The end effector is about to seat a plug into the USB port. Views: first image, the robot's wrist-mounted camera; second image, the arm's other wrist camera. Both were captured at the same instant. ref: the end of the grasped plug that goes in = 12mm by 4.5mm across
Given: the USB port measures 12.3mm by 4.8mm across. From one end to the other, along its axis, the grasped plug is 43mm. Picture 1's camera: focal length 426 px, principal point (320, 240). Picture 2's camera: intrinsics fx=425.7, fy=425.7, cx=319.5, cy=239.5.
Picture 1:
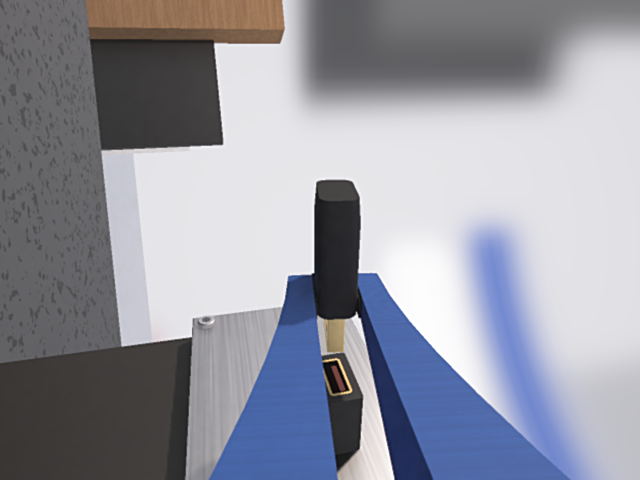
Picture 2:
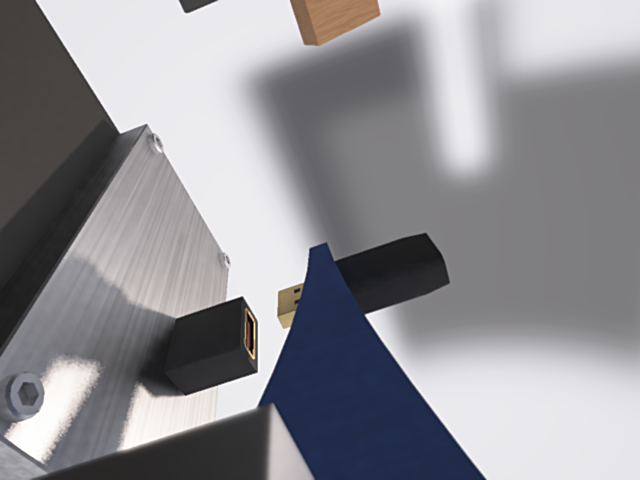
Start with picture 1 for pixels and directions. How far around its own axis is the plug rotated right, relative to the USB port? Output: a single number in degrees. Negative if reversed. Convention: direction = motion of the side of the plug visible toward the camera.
-10
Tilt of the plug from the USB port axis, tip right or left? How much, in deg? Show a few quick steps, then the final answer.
Tip at (333, 338)
30 mm back along its center line: (335, 239)
If it were straight, that would be at (335, 239)
The difference has a component of 0.2 px right
At about 4.08 px/mm, that's 0.2 / 4.08 = 0.0 mm
Its rear end leans asin(0.0 / 30) = 0° that way
Answer: 0 degrees
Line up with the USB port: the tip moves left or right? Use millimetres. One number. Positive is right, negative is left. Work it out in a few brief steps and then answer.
Tip at (333, 338), USB port at (335, 376)
Gap along the axis ≈ 8.1 mm
Pushed straight in, it lands at (332, 361)
Its miss has a component of 2.6 px left
Scale that way ≈ 3.62 px/mm
Offset = 2.6 / 3.62 = 0.7 mm
Answer: 0.7
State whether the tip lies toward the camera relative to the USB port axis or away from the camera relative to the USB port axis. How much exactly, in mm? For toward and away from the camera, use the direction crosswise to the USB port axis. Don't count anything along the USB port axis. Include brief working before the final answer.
Picture 1: tip at (333, 338), USB port at (335, 376)
Picture 2: tip at (280, 309), USB port at (249, 332)
Let g be the gap along the axis, d the offset away from picture 1's camera, and s the offset to the right in picture 1
s ≈ -0.7 mm
In picture 1 it looks 9.8 mm out along the axis: 0.74 g + 0.68 d = 9.8
In picture 2 it looks 9.1 mm out along the axis: 0.96 g + 0.26 d + 0.13 s = 9.1
Solving: g = 8.0 mm, d = 5.7 mm
Answer: 5.7 mm away
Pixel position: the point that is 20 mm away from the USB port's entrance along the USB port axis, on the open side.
(336, 314)
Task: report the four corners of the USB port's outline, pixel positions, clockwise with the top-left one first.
(321, 362), (337, 359), (350, 391), (332, 394)
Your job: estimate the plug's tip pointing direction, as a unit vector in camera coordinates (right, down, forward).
[-0.01, 0.91, 0.42]
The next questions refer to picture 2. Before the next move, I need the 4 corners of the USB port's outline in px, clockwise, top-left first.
(246, 309), (253, 321), (253, 357), (245, 345)
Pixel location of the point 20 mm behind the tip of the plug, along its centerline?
(352, 285)
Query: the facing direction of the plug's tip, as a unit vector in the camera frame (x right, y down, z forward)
[-0.94, 0.32, 0.08]
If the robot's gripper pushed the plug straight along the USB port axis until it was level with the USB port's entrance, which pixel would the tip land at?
(251, 319)
